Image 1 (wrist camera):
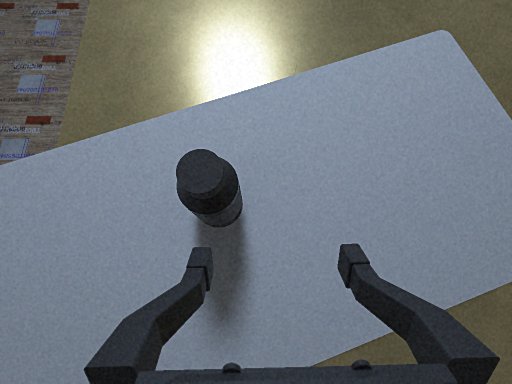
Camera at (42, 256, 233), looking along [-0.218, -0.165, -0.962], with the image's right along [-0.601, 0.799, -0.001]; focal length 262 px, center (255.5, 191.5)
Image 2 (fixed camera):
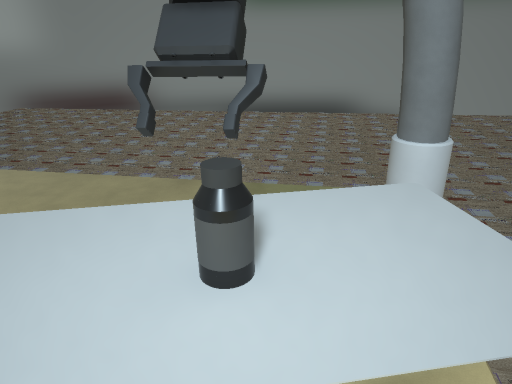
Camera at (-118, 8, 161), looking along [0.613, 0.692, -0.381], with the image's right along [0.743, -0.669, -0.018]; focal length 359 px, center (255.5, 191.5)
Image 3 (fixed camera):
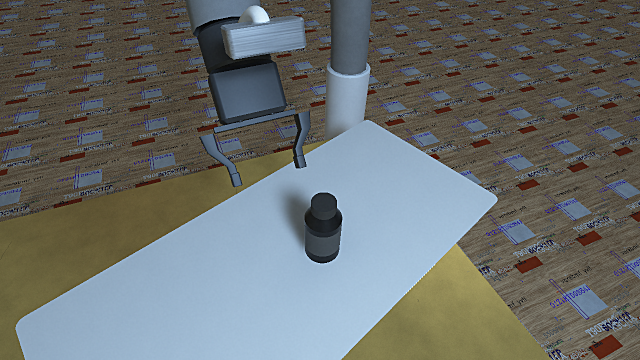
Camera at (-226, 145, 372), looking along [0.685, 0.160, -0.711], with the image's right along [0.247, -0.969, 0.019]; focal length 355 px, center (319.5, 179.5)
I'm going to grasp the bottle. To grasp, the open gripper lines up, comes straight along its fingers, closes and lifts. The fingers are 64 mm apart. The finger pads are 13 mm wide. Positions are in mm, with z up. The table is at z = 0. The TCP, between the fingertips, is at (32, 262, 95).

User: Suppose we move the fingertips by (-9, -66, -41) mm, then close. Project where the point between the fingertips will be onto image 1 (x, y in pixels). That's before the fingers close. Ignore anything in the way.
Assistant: (202, 191)

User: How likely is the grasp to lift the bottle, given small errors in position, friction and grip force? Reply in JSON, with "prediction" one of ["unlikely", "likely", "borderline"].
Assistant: {"prediction": "likely"}
